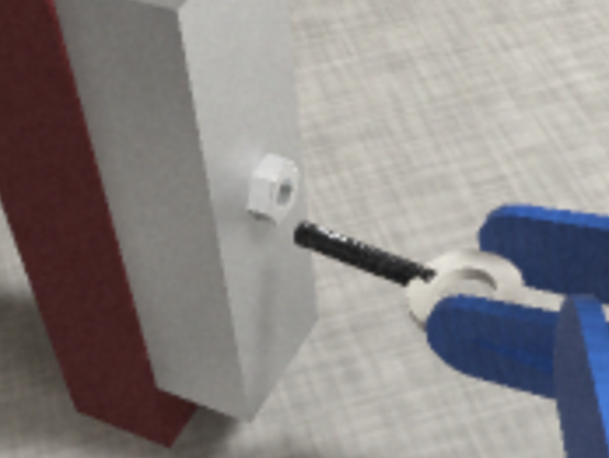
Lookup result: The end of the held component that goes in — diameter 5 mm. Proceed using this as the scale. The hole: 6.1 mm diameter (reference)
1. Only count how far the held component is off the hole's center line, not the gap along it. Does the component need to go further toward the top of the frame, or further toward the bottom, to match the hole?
Further toward the top
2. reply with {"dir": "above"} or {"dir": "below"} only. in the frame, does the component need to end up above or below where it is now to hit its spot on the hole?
{"dir": "above"}
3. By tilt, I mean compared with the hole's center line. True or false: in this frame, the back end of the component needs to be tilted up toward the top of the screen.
True
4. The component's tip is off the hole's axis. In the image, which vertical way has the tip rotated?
Up
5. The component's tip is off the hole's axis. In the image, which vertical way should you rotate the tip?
Down
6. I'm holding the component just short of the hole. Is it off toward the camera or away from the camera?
It's off away from the camera.
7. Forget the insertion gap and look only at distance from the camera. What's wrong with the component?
Too far from the camera.
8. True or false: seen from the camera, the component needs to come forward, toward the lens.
True
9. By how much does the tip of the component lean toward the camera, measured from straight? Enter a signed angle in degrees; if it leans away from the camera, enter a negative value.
-13°
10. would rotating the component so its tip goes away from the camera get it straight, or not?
no
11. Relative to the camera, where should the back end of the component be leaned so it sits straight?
Away from the camera
